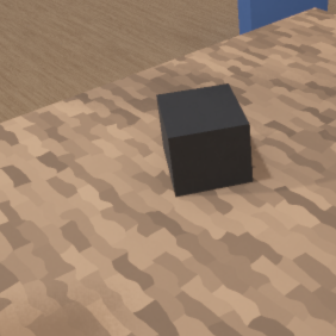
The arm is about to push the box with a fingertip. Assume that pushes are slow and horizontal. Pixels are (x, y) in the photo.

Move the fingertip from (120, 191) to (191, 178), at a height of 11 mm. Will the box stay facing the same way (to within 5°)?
No.
